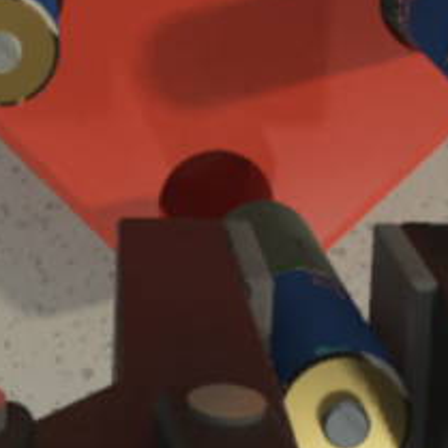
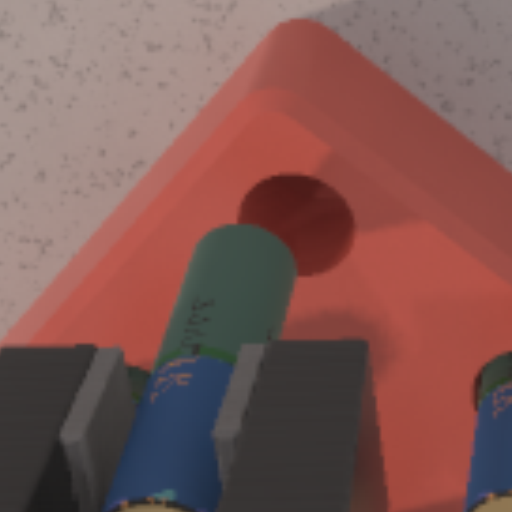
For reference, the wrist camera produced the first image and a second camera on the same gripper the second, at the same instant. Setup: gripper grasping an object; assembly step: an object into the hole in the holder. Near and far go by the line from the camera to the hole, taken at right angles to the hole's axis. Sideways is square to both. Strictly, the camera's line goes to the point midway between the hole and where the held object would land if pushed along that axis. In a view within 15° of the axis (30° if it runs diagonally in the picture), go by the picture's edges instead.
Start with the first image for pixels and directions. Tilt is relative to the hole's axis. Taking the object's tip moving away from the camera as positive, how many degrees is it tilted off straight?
3°
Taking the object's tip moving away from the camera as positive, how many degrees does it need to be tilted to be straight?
-3°
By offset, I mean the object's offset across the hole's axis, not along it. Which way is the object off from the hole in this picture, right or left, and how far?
Right, 2.8 mm
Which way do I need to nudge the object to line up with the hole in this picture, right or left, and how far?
Left, 2.8 mm
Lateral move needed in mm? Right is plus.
-2.8 mm
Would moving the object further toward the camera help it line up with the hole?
Yes
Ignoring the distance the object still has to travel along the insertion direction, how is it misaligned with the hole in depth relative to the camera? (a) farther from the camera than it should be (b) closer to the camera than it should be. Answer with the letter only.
a
